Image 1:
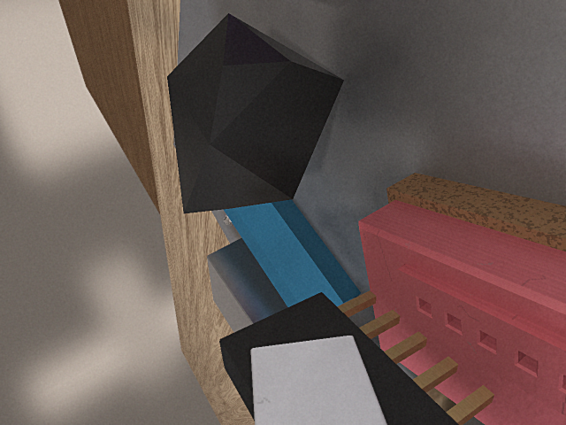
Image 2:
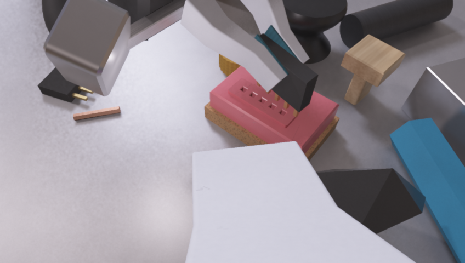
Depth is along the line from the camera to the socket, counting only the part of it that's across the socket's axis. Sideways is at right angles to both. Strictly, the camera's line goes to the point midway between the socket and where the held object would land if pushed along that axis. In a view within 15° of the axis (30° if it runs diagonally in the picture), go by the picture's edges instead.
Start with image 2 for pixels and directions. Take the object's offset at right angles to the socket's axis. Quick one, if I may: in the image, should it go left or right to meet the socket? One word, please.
left
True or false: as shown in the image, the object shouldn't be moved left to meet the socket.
False
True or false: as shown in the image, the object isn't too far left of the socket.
True
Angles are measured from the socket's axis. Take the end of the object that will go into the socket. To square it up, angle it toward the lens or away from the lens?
Toward the lens
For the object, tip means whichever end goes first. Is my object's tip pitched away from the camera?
Yes.
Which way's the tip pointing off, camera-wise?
Away from the camera.
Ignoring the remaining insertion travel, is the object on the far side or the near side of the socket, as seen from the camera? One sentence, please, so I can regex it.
It is on the near side.
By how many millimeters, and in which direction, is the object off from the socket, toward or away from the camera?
4 mm toward the camera
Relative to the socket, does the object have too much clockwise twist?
Yes.
